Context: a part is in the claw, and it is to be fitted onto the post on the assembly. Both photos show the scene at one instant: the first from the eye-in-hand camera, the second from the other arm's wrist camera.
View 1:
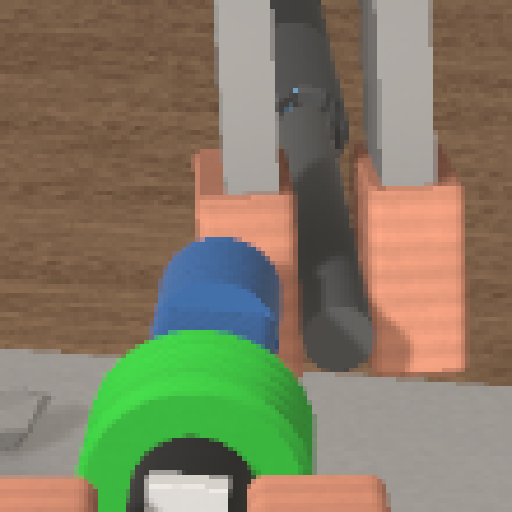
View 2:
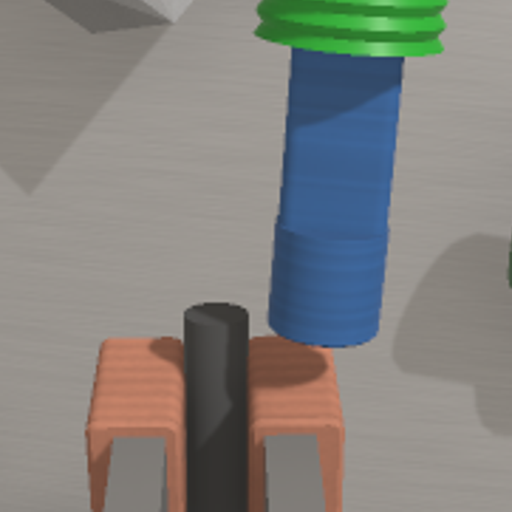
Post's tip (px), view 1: [338, 339]
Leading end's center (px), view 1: [221, 292]
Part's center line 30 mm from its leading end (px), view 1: [200, 445]
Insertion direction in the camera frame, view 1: [-0.01, -0.42, 0.91]
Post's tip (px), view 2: [216, 313]
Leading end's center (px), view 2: [322, 327]
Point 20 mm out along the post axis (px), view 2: [214, 118]
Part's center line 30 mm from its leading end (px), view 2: [350, 18]
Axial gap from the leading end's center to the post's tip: 0.0005 m
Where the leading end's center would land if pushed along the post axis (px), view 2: [322, 332]
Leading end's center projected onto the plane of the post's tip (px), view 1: [221, 290]
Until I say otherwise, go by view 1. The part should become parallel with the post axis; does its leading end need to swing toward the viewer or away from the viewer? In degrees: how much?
0.0°
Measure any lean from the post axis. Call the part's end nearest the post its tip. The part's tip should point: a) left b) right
a
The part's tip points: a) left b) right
b
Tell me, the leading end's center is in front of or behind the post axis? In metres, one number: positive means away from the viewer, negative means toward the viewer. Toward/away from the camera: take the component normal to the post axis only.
-0.0060
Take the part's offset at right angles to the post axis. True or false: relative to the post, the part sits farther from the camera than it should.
False
